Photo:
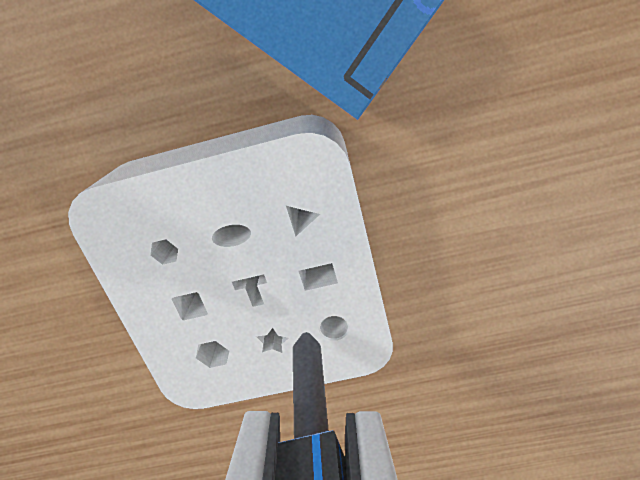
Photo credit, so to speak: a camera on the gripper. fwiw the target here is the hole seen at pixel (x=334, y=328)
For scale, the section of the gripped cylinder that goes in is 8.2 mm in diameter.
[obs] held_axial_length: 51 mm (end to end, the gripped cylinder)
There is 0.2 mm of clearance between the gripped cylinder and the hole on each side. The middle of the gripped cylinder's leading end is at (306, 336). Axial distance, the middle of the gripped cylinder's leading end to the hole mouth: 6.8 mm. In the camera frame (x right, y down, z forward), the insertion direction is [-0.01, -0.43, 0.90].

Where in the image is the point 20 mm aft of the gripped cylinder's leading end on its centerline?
(309, 392)
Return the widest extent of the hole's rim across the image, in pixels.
28
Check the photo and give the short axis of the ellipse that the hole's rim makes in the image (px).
23
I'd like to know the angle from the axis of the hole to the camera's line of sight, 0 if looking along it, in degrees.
37.5
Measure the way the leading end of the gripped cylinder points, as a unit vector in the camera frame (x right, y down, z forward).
[-0.07, -0.52, 0.85]
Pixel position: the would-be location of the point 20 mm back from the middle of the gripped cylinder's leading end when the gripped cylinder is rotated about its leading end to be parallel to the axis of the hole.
(304, 386)
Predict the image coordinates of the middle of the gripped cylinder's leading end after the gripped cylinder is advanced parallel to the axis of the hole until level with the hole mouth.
(306, 322)
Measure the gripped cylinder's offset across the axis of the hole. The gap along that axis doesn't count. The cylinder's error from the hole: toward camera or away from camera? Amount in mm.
Toward camera, 2.4 mm.
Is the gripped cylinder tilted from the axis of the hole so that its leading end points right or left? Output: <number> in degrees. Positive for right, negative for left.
-3.5
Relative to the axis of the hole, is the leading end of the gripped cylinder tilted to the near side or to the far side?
Near side
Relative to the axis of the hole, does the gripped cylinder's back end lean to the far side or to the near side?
Far side
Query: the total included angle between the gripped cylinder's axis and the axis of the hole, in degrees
7.2
